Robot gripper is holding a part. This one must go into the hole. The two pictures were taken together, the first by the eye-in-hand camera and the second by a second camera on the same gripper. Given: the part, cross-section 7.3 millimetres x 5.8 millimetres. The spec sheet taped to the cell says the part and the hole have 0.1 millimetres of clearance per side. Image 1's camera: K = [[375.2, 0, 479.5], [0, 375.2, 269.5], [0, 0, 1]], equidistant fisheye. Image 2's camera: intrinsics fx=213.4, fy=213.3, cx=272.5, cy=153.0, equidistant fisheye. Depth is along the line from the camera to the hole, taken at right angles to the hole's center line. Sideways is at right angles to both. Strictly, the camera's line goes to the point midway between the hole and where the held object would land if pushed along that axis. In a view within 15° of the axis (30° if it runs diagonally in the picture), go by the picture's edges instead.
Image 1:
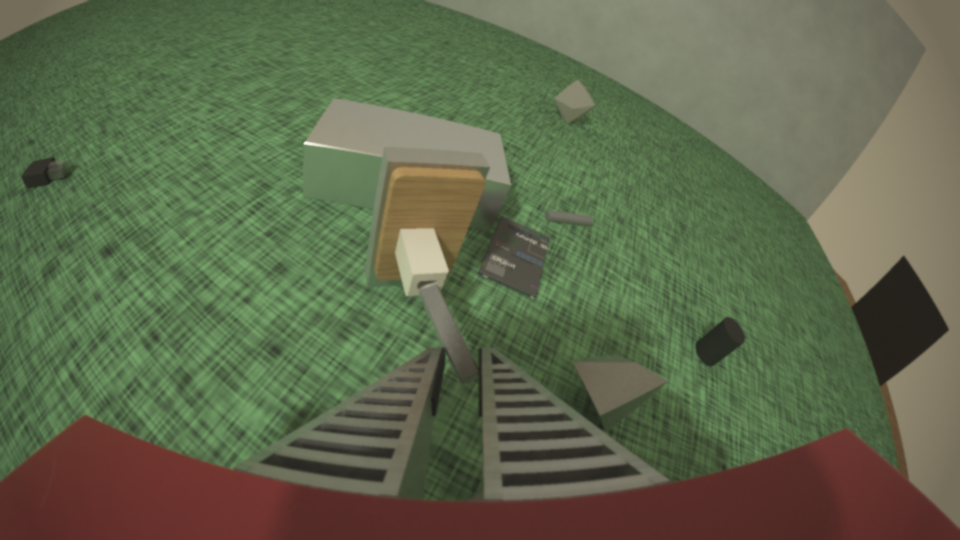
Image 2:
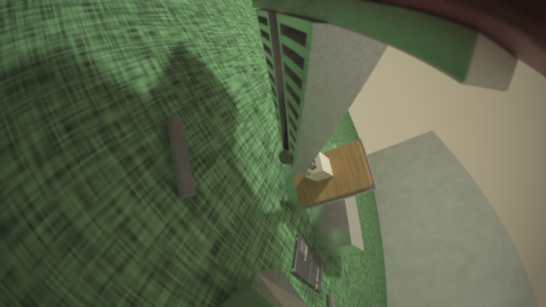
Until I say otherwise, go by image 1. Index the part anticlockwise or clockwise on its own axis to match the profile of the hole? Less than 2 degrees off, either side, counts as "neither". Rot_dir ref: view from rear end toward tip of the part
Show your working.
Across its tip, its midline runs from [419, 293] to [437, 285]
Matched to the hole, that would run from [419, 291] to [437, 287]
So it's rolled about 20° anticlockwise
So: Clockwise

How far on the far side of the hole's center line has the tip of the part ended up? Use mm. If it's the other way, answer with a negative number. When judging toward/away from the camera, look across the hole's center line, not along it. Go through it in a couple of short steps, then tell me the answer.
Image 1: tip at [428, 289], hole at [427, 284]
Image 2: tip at [310, 163], hole at [312, 164]
Let g be the gap along the axis, d the offset away from image 1's camera, and s the offset to the right in image 1
s ≈ -0.1 mm
In image 1 it looks 1.9 mm out along the axis: 0.82 g + 0.57 d = 1.9
In image 2 it looks 0.0 mm across the axis (down is positive): 0.92 d + 0.39 s = 0.0
Solving: g = 2.3 mm, d = 0.0 mm
So: 0.0

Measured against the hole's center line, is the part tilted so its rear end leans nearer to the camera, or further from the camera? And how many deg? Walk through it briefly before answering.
Tip at [428, 289]
30 mm back along its center line: [462, 362]
If it were straight, that would be at [452, 364]
The difference has a component of 1.6 px further from the camera
At about 1.15 px/mm, that's 1.6 / 1.15 = 1.4 mm
Its rear end leans asin(1.4 / 30) = 3° that way, so its tip points nearer to the camera
So: 3 degrees further

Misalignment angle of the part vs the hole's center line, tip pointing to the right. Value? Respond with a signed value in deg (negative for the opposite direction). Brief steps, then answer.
Tip at [428, 289]
30 mm back along its center line: [462, 362]
If it were straight, that would be at [452, 364]
The difference has a component of 10.7 px to the right
At about 3.13 px/mm, that's 10.7 / 3.13 = 3.4 mm
Its rear end leans asin(3.4 / 30) = 7° that way, so its tip points to the left
So: -7
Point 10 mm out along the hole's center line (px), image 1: [434, 307]
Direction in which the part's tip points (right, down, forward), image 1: [-0.43, -0.75, 0.50]
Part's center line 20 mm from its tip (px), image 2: [298, 160]
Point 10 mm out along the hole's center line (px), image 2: [306, 160]
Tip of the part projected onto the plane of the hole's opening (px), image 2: [311, 164]
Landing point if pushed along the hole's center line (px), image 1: [426, 284]
